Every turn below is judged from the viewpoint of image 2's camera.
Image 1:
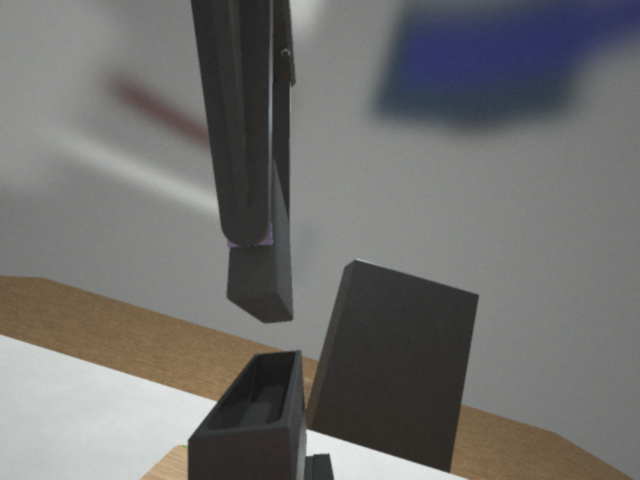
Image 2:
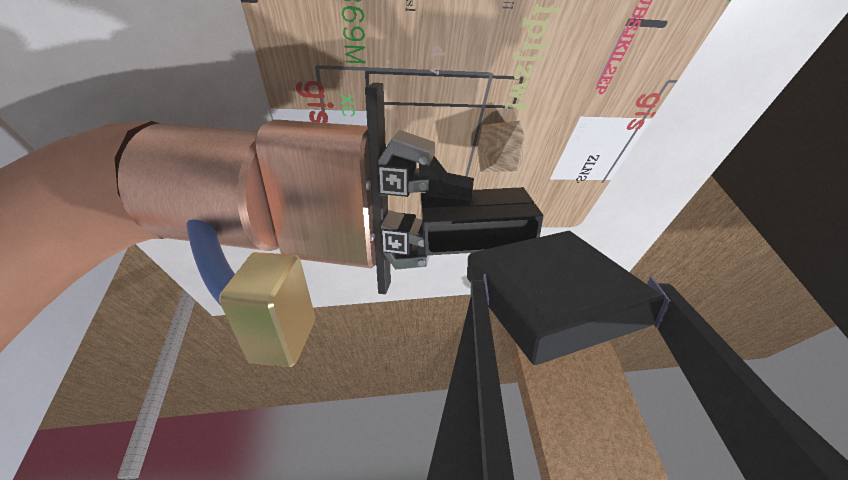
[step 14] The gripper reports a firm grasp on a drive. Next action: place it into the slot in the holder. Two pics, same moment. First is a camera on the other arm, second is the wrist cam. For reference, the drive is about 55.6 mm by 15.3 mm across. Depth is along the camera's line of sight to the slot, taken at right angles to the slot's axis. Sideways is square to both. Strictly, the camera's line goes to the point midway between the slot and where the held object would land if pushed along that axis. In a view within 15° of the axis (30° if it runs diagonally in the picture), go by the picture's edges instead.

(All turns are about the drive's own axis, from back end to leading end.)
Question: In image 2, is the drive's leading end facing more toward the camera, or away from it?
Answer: away
